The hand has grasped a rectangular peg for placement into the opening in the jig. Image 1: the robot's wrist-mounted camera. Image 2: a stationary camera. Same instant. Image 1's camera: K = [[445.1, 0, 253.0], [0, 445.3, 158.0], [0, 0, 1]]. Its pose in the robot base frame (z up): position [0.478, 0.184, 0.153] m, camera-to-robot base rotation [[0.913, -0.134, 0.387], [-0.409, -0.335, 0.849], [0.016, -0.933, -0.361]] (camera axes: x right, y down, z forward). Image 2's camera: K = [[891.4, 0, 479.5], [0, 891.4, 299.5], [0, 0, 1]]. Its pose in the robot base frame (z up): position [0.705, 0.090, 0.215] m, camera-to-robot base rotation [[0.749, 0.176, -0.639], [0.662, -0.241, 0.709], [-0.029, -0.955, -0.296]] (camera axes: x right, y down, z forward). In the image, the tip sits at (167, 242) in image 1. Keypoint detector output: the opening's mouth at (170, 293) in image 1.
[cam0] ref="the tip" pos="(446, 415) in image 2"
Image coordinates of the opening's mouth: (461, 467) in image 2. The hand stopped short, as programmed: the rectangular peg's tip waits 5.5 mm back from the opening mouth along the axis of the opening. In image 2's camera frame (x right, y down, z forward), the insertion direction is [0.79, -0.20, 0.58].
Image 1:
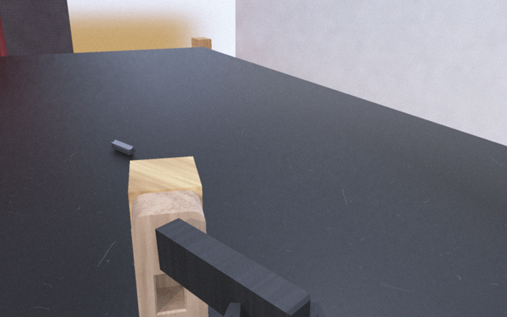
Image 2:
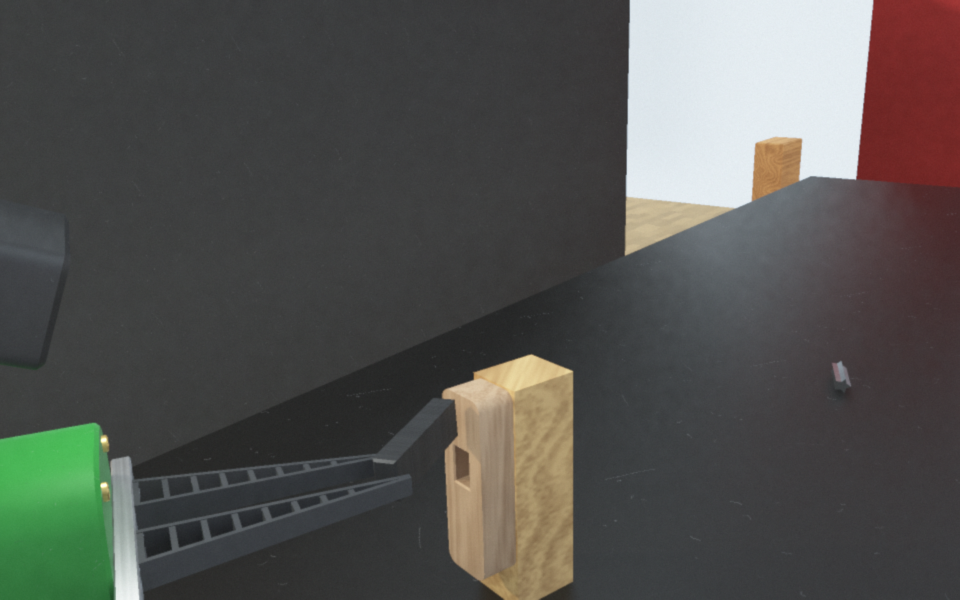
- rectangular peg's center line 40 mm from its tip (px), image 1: (269, 309)
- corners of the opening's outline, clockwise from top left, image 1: (155, 276), (183, 273), (185, 309), (158, 313)
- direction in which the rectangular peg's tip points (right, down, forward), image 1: [-0.71, -0.26, 0.65]
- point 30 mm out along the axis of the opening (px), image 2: (391, 494)
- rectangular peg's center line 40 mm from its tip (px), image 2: (398, 467)
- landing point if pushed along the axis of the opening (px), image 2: (459, 411)
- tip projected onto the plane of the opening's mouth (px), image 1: (166, 233)

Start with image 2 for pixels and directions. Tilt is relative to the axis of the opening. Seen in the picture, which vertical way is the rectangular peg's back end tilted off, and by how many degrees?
Down, 15.9°

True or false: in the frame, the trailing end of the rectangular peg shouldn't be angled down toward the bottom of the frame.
True

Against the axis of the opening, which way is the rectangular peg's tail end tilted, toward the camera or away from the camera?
toward

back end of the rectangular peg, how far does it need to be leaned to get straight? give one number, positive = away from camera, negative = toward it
+28.5°

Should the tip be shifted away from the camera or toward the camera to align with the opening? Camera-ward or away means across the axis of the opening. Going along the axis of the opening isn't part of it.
away

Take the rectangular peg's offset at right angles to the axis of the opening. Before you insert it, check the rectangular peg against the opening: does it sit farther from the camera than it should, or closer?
Closer

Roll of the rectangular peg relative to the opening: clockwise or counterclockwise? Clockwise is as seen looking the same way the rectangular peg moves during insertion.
counterclockwise

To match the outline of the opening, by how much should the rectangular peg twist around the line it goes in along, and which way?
Clockwise, 2.7°.

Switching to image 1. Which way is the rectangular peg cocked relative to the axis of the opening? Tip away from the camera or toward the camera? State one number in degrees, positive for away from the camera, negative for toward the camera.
-1.0
